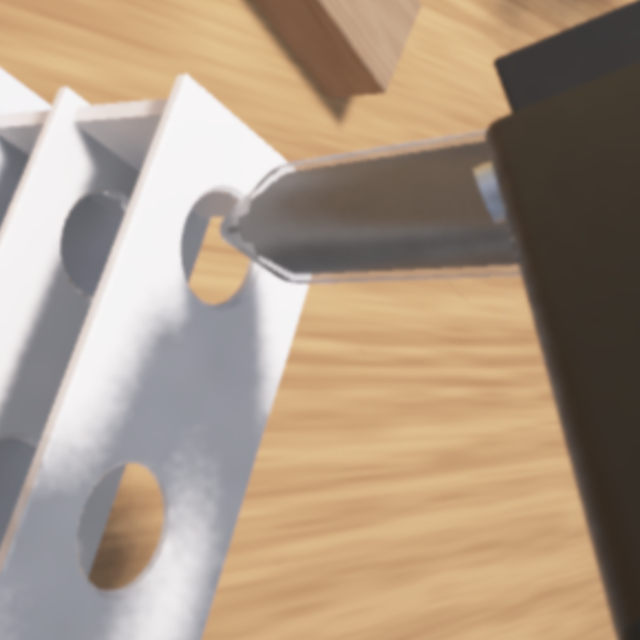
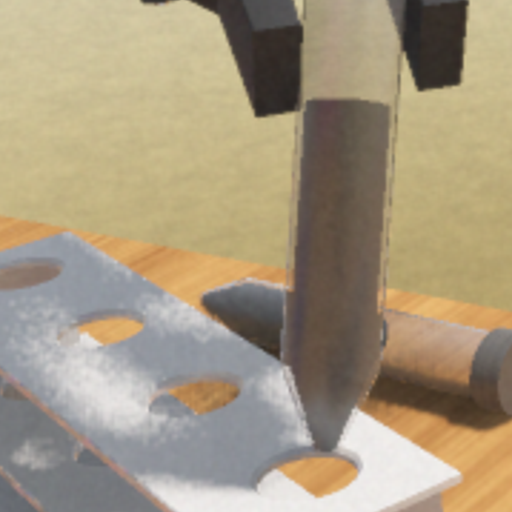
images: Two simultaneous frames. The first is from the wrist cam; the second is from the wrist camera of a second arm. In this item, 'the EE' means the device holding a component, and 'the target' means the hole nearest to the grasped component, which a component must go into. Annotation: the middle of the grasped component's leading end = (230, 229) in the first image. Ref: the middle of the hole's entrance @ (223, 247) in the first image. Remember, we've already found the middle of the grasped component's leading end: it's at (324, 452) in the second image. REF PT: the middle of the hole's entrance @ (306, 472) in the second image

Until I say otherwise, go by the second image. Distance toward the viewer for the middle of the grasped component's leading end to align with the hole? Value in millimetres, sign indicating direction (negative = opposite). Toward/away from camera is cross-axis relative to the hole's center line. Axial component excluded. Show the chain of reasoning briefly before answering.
The second image: tip at (324, 452), hole at (306, 472)
The first image: tip at (230, 229), hole at (223, 247)
Let g be the gap along the axis, d the offset away from the second image's camera, and s the offset to the right in the second image
s ≈ 3.7 mm
In the second image it looks 3.1 mm out along the axis: 0.88 g + 0.47 d = 3.1
In the first image it looks 1.1 mm out along the axis: 0.75 g - 0.52 d - 0.41 s = 1.1
Solving: g = 3.5 mm, d = 0.0 mm
Answer: 0.0
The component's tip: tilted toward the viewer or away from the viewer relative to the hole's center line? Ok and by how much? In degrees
Toward, 7 deg
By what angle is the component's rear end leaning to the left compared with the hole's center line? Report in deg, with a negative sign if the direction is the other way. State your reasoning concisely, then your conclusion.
Tip at (324, 452)
50 mm back along its center line: (342, 190)
If it were straight, that would be at (294, 202)
The difference has a component of 49.5 px to the right
At about 5.59 px/mm, that's 49.5 / 5.59 = 8.9 mm
Its rear end leans asin(8.9 / 50) = 10° that way, so its tip points to the left
Answer: -10
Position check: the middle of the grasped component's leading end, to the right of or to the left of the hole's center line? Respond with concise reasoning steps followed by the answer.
Tip at (324, 452), hole at (306, 472)
Gap along the axis ≈ 3.5 mm
Pushed straight in, it lands at (326, 469)
Its miss has a component of 20.3 px to the right
Scale that way ≈ 5.45 px/mm
Offset = 20.3 / 5.45 = 3.7 mm
Answer: Right
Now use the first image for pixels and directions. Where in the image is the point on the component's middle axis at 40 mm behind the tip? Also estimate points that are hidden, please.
(408, 211)
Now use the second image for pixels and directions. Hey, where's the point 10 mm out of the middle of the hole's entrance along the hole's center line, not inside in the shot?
(300, 424)
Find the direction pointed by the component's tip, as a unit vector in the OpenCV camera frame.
[-0.08, 0.99, 0.11]
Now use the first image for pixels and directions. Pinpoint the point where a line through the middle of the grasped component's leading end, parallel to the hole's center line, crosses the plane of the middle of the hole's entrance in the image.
(214, 229)
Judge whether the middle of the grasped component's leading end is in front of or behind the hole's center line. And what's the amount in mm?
In front, 2.3 mm
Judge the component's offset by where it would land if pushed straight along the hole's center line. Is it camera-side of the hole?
Yes.
